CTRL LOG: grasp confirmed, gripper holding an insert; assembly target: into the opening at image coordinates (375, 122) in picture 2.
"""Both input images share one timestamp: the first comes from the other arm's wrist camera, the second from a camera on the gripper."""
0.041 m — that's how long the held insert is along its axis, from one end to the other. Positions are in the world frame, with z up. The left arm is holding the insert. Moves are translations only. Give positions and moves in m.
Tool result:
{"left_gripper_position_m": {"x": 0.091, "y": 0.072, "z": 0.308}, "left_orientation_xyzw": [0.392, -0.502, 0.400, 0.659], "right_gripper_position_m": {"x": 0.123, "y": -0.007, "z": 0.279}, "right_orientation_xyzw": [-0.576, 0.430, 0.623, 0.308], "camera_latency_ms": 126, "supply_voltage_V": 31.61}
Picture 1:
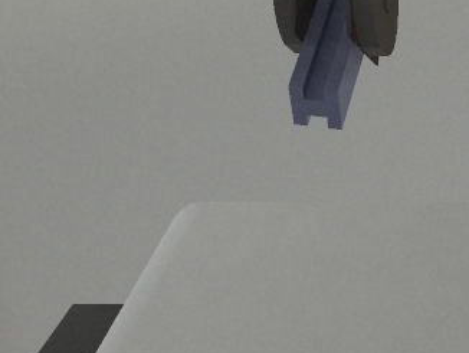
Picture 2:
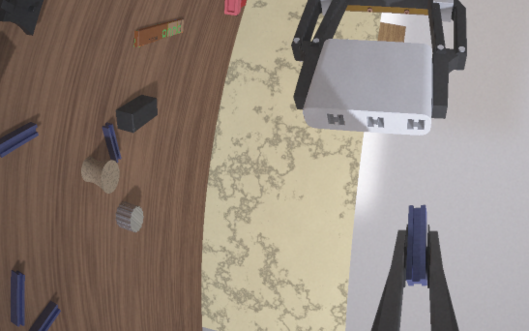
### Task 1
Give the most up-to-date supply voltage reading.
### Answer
31.61 V
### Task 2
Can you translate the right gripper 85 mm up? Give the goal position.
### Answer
{"x": 0.123, "y": -0.007, "z": 0.364}
